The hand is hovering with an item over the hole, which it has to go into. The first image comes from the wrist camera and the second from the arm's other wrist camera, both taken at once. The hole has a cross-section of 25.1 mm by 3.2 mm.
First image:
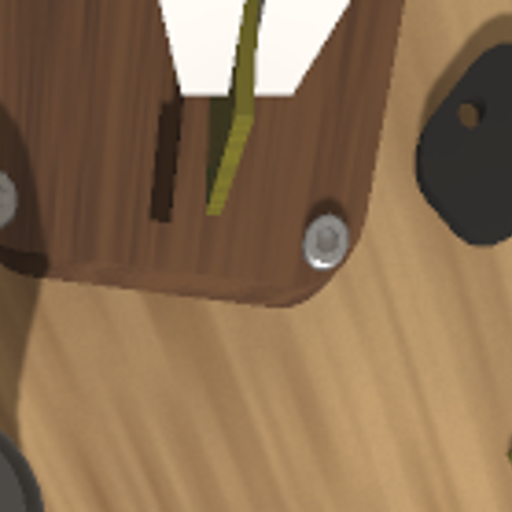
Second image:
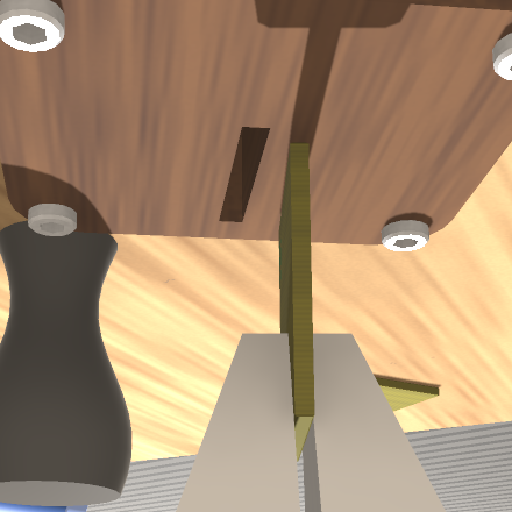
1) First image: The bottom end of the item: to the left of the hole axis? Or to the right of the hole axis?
right
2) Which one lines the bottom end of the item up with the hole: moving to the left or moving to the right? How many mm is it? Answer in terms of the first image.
6.1 mm left
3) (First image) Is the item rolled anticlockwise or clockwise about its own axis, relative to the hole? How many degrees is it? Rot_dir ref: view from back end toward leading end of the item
6° anticlockwise
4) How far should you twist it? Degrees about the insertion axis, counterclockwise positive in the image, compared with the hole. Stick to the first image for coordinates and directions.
-6
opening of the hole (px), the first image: (170, 113)
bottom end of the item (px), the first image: (216, 110)
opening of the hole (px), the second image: (242, 179)
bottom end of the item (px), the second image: (292, 190)
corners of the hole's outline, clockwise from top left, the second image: (242, 126), (270, 128), (242, 222), (218, 221)
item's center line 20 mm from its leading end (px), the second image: (295, 343)
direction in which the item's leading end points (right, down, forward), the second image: [0.00, -0.97, 0.24]
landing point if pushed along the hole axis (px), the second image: (292, 179)
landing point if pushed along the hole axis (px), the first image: (215, 114)
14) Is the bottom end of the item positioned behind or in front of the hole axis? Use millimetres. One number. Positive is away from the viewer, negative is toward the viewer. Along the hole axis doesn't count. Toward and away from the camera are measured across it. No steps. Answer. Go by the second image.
0.5
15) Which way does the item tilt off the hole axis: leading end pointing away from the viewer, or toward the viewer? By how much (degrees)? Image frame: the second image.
0°
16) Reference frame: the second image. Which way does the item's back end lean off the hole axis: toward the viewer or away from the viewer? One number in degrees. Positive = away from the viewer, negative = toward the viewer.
0
